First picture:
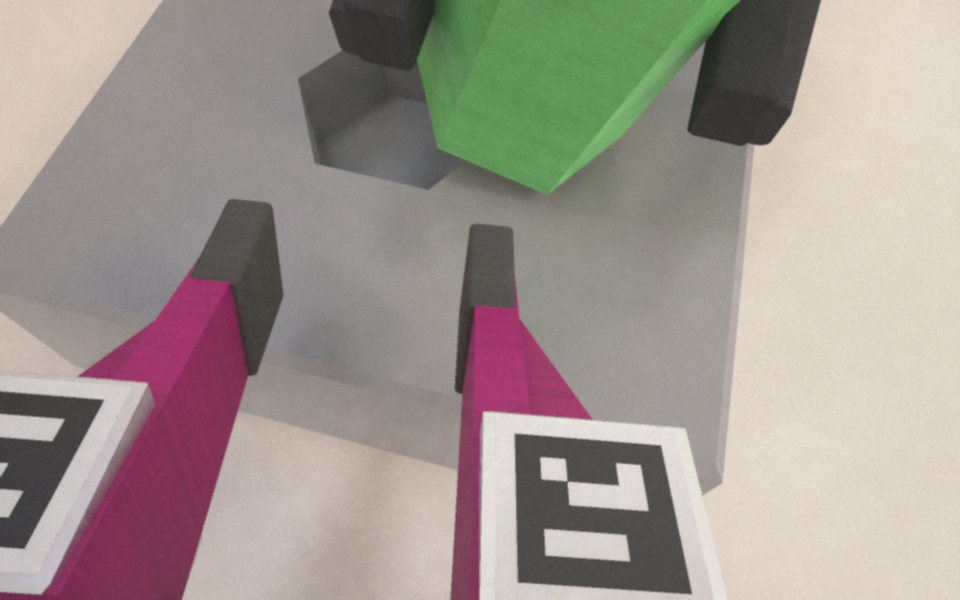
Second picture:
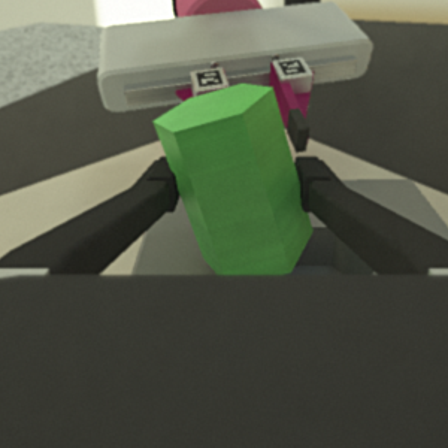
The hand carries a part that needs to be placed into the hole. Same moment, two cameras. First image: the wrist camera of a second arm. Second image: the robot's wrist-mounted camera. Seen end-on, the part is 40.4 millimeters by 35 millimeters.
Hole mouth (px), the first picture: (403, 101)
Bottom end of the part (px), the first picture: (519, 92)
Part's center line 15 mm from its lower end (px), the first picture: (551, 37)
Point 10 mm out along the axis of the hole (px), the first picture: (398, 61)
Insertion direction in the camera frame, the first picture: [-0.02, 0.46, 0.89]
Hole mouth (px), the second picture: (318, 260)
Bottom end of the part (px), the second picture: (257, 244)
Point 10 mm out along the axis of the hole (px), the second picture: (320, 237)
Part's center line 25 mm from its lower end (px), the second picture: (237, 183)
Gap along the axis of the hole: 7.9 mm
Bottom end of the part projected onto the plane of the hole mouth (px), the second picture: (257, 262)
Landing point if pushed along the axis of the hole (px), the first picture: (516, 123)
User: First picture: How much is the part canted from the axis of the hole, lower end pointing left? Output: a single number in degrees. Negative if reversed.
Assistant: 15
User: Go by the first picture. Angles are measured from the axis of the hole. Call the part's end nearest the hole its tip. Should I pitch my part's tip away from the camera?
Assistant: No.
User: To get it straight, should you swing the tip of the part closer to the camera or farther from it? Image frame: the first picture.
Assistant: closer
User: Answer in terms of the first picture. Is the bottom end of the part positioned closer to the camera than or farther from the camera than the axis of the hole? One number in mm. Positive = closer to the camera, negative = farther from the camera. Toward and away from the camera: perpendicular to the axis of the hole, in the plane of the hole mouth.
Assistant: 5.3
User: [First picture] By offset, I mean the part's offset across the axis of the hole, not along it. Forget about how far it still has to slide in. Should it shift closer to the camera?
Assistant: No
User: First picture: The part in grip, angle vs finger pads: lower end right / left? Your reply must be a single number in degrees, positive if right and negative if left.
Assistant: -16
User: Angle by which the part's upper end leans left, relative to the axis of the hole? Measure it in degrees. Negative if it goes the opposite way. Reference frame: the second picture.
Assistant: 17
